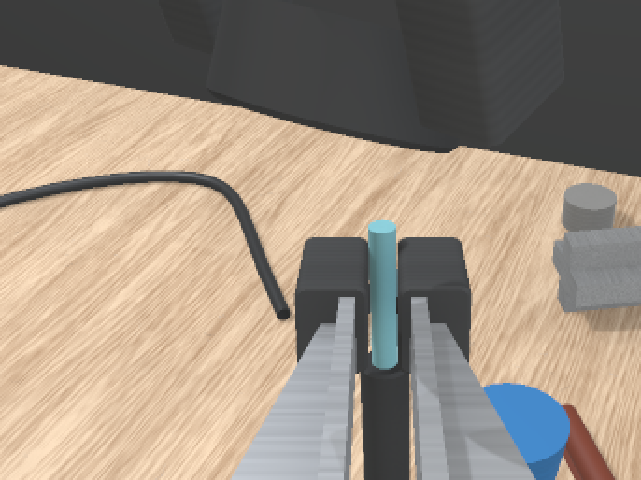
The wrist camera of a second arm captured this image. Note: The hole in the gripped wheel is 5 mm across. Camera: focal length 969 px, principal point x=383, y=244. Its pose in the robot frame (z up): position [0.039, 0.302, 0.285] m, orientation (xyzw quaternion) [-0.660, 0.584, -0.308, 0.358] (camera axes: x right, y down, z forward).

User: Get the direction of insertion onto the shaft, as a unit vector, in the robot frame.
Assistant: [-0.05, -0.01, -1.00]

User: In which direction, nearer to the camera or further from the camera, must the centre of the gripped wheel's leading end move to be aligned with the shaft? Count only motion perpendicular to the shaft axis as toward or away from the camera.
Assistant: further

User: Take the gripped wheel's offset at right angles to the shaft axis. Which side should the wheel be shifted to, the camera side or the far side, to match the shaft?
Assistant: The far side, 24.4 mm.

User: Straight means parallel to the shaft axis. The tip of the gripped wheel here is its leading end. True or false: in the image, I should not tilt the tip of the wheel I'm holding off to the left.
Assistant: True

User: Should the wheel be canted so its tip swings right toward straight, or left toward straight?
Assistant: Right

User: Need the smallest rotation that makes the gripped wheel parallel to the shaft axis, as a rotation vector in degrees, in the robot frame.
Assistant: [-12, -21, 1]

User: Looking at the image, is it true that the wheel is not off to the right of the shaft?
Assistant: Yes

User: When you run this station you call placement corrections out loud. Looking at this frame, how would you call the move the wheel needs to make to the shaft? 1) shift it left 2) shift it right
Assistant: 2

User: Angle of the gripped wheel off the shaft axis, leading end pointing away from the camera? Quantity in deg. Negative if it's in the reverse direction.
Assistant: -19

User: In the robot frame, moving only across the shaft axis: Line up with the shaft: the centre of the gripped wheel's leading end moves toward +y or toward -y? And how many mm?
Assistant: 2.3 mm -y

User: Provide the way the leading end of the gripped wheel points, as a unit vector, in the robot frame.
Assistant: [-0.41, 0.20, -0.89]
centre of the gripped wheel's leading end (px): x=332, y=122
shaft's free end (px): x=382, y=226
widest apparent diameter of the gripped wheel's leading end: 257 px
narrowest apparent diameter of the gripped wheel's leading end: 19 px
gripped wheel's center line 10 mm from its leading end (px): x=351, y=39
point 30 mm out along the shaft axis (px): x=378, y=41
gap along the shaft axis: 28.4 mm
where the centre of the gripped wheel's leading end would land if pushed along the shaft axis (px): x=341, y=317
